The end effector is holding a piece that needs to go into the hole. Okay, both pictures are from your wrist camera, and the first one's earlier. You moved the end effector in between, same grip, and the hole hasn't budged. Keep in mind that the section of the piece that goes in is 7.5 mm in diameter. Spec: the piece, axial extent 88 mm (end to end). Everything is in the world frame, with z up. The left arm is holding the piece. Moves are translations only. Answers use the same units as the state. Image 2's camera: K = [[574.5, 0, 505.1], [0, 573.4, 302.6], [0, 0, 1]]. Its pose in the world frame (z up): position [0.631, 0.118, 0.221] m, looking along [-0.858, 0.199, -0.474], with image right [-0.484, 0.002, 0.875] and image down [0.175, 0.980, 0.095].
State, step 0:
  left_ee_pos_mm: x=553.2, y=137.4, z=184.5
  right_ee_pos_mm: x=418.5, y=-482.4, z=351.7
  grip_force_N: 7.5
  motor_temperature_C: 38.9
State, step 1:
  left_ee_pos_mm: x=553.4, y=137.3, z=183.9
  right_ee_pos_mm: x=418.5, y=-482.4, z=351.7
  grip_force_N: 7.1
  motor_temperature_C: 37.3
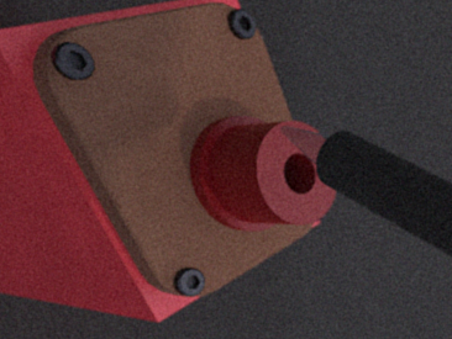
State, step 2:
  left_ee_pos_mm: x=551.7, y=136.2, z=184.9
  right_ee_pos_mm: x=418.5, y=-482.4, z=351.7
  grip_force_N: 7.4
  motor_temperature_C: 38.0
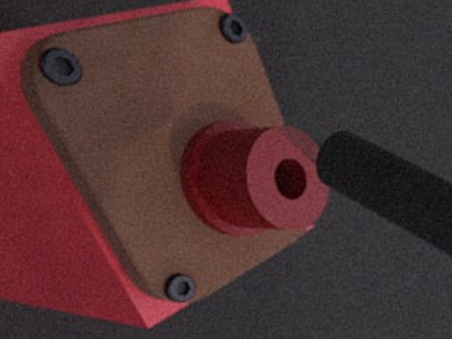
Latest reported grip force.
7.4 N
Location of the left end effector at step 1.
x=553.4, y=137.3, z=183.9
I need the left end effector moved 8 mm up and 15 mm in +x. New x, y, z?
x=566.7, y=136.2, z=192.9
